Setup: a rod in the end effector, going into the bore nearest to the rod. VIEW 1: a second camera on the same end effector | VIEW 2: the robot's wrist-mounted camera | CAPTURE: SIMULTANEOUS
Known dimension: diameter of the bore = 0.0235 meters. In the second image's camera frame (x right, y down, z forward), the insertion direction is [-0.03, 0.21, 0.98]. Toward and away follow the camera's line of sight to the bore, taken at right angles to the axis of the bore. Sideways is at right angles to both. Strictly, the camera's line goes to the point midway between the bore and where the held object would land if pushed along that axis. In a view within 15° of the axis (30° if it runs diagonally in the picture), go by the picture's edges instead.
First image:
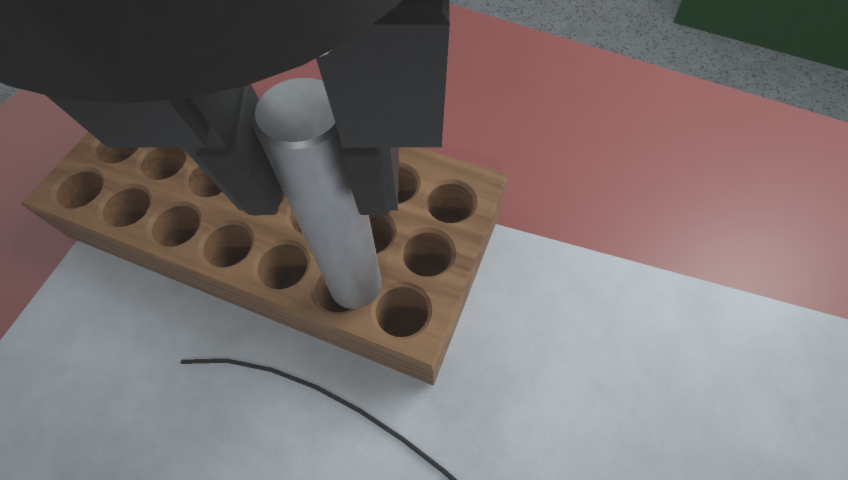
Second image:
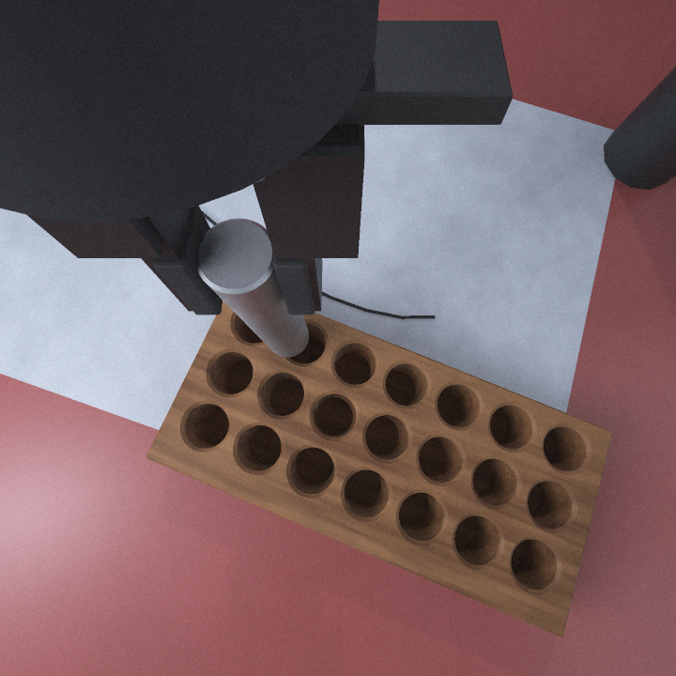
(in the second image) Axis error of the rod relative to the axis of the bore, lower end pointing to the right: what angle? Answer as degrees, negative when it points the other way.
2
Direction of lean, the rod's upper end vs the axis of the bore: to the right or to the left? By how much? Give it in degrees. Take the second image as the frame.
2 degrees left
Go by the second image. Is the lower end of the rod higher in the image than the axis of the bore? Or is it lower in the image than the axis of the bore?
higher
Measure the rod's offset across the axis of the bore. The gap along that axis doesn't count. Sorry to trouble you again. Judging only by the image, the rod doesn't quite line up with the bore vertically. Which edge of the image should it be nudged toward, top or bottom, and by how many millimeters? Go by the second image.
Bottom, 1.9 mm
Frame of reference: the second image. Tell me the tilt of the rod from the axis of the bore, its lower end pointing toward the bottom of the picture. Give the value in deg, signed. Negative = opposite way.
0
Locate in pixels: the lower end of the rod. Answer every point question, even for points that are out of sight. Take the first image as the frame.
(356, 285)
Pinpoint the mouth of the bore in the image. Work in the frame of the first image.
(339, 286)
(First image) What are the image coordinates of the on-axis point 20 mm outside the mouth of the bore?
(330, 268)
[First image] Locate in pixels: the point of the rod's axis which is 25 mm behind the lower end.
(348, 260)
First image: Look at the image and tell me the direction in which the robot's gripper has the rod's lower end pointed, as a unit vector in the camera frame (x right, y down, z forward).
[0.00, 0.47, 0.88]
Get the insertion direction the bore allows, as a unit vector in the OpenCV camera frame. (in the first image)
[0.03, 0.48, 0.88]
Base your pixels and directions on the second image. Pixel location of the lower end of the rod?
(288, 336)
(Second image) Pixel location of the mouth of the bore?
(304, 342)
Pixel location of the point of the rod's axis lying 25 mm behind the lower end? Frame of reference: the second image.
(281, 325)
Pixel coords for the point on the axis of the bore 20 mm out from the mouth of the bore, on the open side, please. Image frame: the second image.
(302, 334)
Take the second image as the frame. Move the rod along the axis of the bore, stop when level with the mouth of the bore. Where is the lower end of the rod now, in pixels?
(289, 339)
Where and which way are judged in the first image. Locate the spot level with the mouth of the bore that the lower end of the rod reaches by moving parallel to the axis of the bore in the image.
(358, 290)
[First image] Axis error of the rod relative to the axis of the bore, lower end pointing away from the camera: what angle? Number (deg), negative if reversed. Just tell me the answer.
1
